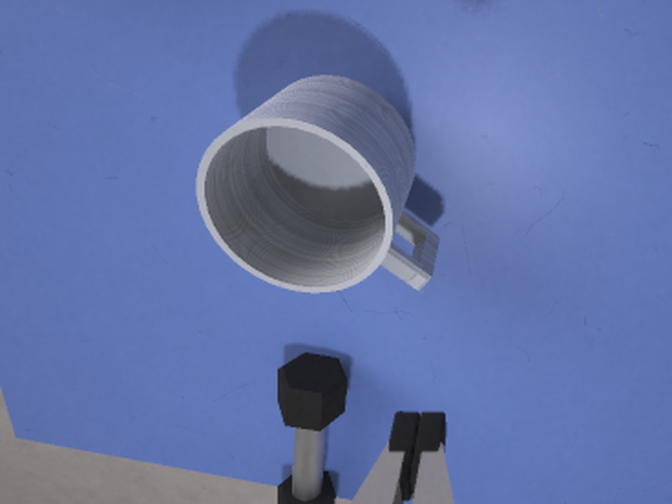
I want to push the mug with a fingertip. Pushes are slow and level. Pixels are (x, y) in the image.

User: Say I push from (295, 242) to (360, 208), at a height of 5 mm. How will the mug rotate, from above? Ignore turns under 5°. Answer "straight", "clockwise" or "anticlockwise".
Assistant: anticlockwise
